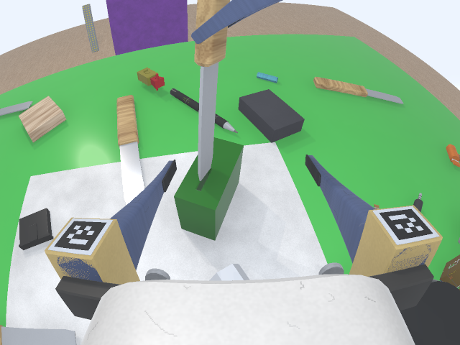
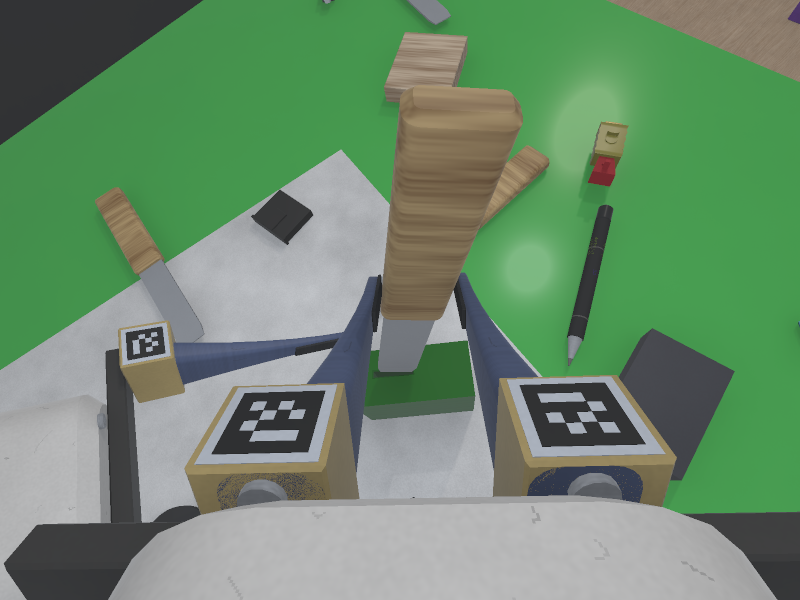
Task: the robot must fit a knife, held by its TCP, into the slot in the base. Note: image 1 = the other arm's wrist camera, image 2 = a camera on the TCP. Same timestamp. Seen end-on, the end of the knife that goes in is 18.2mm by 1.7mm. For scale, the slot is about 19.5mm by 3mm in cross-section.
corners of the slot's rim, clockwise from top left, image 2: (373, 371), (412, 367), (412, 373), (373, 377)
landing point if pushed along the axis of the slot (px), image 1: (205, 175)
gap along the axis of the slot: 1.7 mm
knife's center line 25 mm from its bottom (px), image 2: (400, 354)
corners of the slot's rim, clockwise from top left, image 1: (207, 166), (212, 167), (200, 190), (196, 188)
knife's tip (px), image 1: (205, 174)

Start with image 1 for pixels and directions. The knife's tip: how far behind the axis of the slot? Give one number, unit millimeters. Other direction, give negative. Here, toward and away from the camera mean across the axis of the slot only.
1.7

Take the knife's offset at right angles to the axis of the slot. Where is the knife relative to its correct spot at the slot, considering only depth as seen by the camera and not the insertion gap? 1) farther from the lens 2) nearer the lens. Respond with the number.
1

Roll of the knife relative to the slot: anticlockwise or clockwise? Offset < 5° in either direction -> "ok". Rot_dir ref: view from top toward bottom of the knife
ok

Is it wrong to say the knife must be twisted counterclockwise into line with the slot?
No

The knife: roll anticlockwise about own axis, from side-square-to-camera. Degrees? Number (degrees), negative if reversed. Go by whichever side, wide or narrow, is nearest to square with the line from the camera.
-24.0

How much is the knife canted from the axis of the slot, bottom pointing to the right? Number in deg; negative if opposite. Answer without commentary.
-2.9
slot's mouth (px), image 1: (204, 178)
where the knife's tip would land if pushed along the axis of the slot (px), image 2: (396, 372)
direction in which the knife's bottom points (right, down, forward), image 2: [-0.08, 0.44, 0.90]
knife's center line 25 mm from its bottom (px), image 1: (206, 140)

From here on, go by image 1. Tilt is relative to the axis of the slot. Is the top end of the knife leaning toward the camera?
No

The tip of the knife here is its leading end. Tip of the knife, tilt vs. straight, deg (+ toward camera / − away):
12.5°
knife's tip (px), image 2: (396, 371)
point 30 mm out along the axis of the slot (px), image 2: (382, 356)
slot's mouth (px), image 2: (392, 372)
